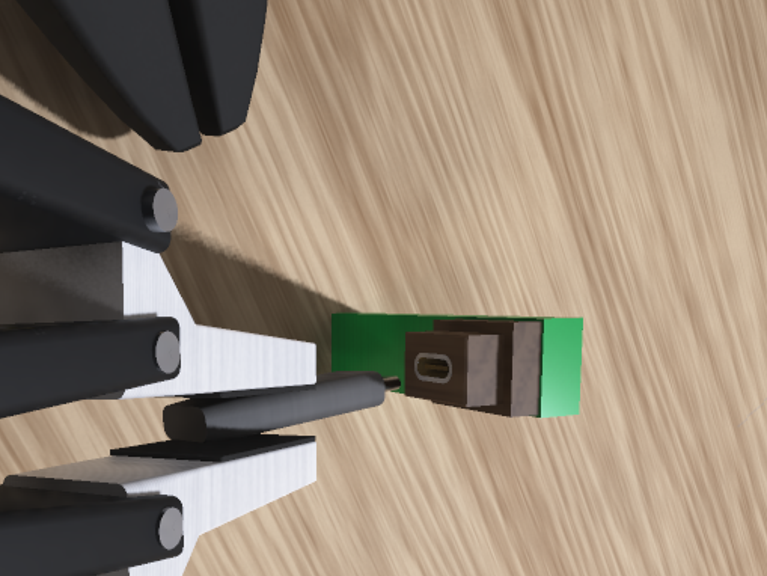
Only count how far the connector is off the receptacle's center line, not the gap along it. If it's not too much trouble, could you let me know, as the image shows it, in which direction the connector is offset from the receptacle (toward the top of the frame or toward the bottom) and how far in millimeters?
Toward the bottom of the frame, 2 mm
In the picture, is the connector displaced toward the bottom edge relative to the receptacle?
Yes
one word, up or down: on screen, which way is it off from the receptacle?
down
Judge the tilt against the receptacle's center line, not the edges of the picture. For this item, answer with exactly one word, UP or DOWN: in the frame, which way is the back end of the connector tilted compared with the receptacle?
DOWN
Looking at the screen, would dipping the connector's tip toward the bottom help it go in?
Yes
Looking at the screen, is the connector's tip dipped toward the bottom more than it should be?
No
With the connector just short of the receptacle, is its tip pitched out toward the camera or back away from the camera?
Back away from the camera
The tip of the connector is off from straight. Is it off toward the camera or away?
away
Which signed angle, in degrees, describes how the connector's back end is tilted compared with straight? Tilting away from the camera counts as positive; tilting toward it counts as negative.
-15°
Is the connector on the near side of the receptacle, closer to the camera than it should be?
No
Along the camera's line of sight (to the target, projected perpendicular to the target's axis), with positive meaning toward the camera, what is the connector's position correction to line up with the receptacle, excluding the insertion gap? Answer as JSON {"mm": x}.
{"mm": 13}
